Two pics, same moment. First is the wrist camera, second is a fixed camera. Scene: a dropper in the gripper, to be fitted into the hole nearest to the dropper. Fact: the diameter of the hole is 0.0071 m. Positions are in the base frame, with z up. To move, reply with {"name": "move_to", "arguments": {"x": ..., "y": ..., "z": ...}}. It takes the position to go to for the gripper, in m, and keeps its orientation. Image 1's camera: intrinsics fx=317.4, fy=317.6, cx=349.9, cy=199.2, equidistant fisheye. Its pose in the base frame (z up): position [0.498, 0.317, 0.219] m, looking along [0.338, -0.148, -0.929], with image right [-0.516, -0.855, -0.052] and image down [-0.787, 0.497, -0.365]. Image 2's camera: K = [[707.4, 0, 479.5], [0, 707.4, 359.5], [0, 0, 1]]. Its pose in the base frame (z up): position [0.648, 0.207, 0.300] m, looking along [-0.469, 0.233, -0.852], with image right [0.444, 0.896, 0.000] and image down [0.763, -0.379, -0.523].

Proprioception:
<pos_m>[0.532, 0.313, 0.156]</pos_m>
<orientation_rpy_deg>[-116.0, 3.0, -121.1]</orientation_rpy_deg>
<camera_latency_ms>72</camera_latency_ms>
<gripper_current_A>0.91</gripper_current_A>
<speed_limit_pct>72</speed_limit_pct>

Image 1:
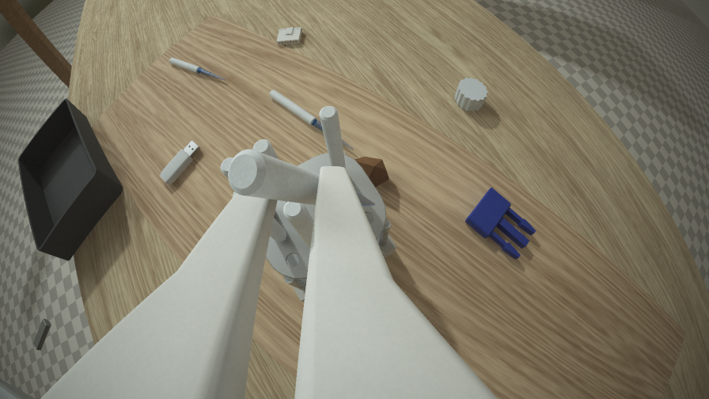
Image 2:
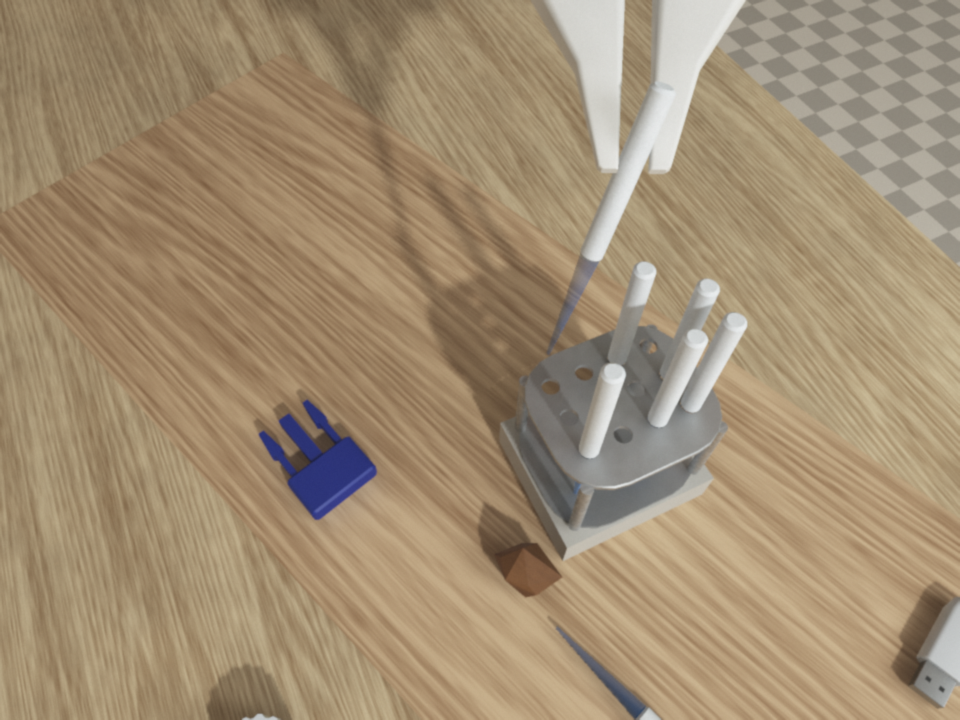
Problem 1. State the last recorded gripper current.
0.91 A
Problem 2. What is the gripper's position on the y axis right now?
0.313 m
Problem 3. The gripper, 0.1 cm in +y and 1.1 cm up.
{"name": "move_to", "arguments": {"x": 0.532, "y": 0.314, "z": 0.167}}
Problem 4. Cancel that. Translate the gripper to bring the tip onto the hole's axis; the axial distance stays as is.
{"name": "move_to", "arguments": {"x": 0.534, "y": 0.315, "z": 0.156}}
